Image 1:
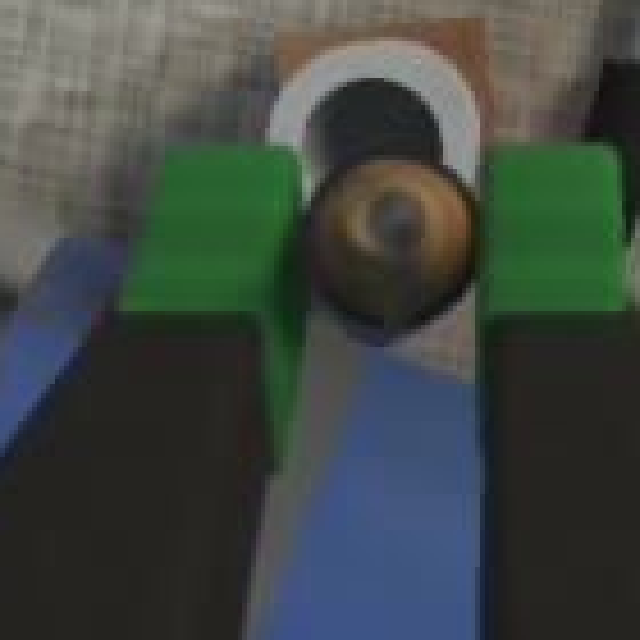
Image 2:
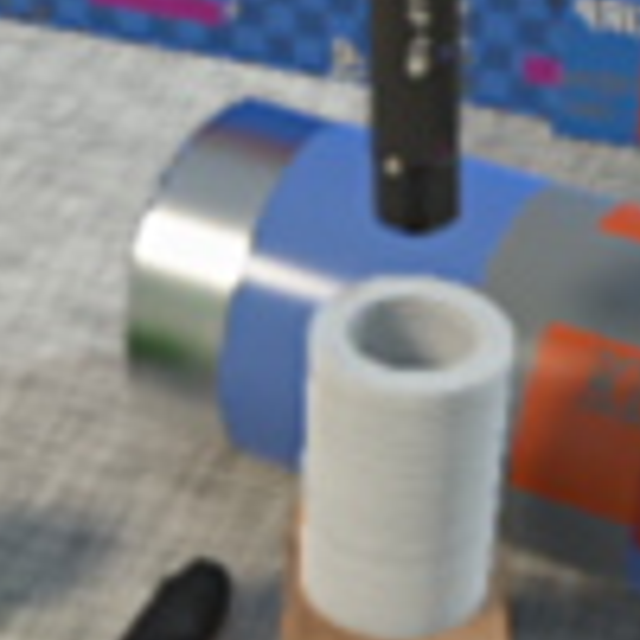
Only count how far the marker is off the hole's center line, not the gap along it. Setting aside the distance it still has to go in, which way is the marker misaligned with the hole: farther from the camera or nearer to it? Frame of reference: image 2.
Farther
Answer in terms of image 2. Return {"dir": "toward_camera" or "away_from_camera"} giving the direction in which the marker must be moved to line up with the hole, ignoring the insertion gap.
{"dir": "toward_camera"}
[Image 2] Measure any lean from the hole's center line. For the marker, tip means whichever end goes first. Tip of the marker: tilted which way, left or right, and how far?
4° to the right
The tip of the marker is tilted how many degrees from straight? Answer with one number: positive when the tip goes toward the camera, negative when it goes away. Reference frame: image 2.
-10°
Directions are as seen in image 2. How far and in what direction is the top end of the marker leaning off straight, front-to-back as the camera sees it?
10° toward the camera
